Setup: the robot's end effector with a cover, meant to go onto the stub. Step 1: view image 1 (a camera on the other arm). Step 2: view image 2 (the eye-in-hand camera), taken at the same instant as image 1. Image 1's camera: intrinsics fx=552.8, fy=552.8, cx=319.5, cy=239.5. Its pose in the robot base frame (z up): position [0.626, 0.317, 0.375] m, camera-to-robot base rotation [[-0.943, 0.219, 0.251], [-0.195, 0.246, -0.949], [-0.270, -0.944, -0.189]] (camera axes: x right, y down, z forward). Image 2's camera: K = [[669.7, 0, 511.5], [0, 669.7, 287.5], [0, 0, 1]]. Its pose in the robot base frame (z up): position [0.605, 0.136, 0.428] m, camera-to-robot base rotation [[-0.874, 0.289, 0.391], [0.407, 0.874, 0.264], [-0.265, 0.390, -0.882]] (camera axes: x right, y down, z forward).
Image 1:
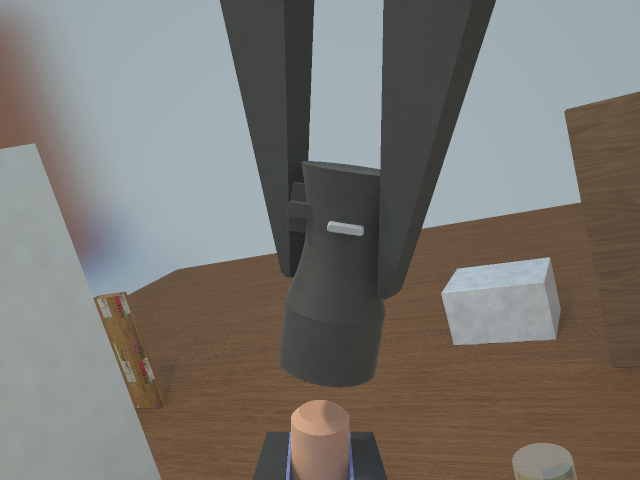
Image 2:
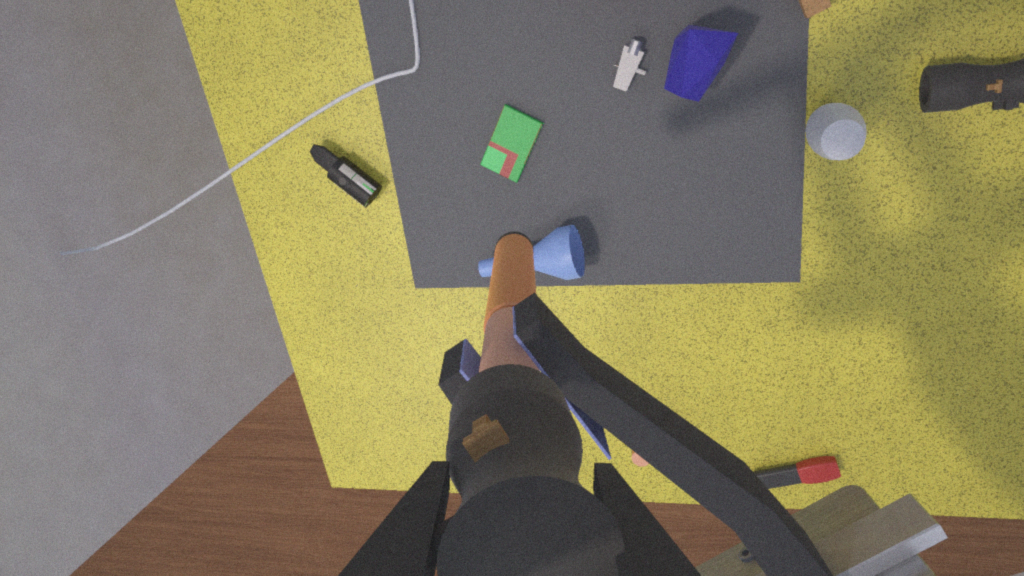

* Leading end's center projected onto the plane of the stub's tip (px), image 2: [510, 394]
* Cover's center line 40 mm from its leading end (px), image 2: [526, 528]
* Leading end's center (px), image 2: [509, 421]
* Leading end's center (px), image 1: [326, 364]
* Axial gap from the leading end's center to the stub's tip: 12.0 mm
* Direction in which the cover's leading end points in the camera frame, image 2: [-0.06, -0.19, 0.98]
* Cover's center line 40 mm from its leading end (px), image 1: [349, 205]
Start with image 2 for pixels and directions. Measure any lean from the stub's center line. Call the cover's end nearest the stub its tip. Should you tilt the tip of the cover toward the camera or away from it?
toward
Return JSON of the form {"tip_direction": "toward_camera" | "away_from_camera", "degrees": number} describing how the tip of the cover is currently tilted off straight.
{"tip_direction": "away_from_camera", "degrees": 6}
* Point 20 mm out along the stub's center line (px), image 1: [320, 336]
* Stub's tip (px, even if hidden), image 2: [508, 403]
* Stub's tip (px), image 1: [320, 411]
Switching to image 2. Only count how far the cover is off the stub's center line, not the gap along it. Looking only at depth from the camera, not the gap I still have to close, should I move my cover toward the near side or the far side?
Toward the far side.
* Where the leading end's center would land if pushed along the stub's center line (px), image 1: [326, 408]
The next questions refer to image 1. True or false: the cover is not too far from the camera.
False
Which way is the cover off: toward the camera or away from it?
Away from the camera, 1.4 mm.
